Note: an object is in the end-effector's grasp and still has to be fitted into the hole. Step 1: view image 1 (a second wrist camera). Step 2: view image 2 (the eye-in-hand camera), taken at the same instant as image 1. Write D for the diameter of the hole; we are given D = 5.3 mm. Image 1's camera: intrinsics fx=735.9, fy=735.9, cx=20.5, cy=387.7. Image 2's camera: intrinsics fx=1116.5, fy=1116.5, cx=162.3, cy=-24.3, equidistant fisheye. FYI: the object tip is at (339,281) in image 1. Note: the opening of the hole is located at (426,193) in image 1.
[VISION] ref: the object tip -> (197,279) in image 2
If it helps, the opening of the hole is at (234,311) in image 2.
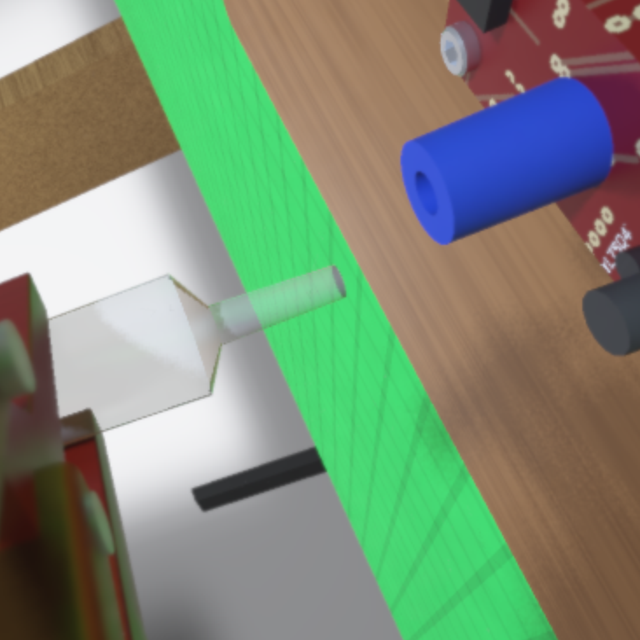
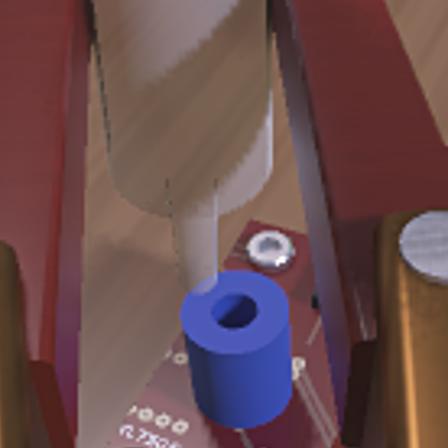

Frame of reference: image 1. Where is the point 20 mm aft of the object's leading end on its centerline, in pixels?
(169,341)

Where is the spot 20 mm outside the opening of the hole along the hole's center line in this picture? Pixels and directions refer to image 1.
(253,263)

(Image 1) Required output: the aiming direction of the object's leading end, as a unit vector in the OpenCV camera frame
[0.92, -0.33, -0.20]

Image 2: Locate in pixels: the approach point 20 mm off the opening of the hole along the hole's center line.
(221,189)

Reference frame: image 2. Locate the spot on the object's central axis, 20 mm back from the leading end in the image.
(188,140)

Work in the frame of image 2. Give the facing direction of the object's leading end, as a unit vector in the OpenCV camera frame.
[0.06, 0.82, 0.57]

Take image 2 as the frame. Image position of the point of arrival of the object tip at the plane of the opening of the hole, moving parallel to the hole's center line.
(207,349)

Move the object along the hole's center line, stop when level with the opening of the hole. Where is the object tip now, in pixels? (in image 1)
(452,237)

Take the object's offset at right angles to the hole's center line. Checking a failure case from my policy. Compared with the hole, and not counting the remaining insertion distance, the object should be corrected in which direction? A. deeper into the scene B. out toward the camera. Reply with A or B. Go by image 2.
A

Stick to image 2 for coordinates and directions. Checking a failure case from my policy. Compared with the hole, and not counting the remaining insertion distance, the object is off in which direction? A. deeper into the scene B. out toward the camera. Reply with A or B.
B

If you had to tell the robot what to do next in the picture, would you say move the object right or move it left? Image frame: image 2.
I'd say move it right.

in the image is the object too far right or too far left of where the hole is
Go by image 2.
too far left

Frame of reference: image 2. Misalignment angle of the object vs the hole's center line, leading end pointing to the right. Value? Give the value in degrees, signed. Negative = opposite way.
-3

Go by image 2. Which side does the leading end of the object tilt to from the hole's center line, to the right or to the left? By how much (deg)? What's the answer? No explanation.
Left, 3°

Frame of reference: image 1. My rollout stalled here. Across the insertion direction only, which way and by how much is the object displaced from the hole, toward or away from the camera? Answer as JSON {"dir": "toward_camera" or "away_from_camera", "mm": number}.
{"dir": "toward_camera", "mm": 3}

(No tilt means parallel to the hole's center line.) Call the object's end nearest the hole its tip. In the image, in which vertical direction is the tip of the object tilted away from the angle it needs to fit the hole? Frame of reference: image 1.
Down
